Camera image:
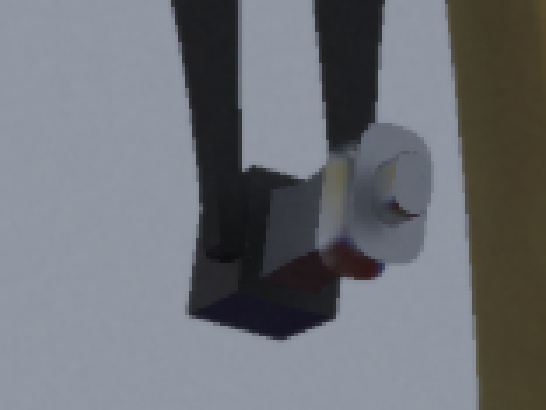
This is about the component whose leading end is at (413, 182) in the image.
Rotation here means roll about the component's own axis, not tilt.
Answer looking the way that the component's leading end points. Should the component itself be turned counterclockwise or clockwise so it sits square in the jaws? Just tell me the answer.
Clockwise
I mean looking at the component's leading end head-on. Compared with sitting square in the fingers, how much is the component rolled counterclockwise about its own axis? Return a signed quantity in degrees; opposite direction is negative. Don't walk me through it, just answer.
-9
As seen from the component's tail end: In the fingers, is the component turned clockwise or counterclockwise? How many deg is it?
9° counterclockwise
